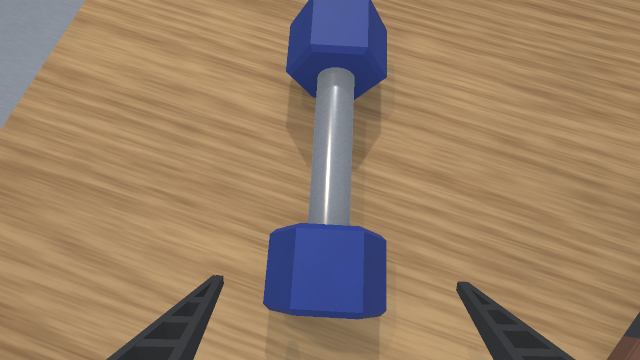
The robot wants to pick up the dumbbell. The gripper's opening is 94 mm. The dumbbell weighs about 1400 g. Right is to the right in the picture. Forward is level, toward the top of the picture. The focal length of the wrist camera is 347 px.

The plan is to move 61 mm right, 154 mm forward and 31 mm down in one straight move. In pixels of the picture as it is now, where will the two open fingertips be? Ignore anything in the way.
(354, 21) and (505, 25)

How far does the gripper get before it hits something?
About 139 mm

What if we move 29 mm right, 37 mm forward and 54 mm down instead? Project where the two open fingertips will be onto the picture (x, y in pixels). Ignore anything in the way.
(302, 215) and (463, 219)

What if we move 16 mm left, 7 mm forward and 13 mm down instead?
(196, 263) and (407, 268)

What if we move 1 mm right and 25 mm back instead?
(219, 348) and (465, 354)

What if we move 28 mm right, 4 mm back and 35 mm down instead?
(296, 289) and (485, 294)
